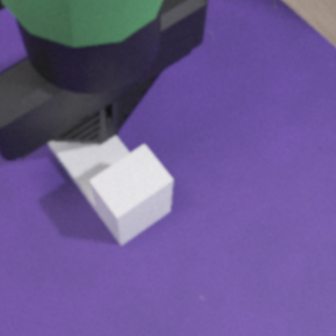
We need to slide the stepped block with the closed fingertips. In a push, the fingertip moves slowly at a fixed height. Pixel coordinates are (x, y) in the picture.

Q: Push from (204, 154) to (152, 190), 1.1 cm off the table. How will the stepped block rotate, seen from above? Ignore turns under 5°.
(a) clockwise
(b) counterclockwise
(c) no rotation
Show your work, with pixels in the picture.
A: In the picture, it goes mostly left.
The center of mass is at (120, 185). Projected to the push's height, it's at (121, 190).
The push's line passes below the center of mass.
Pushing left, below the center of mass, turns it clockwise.
Answer: a
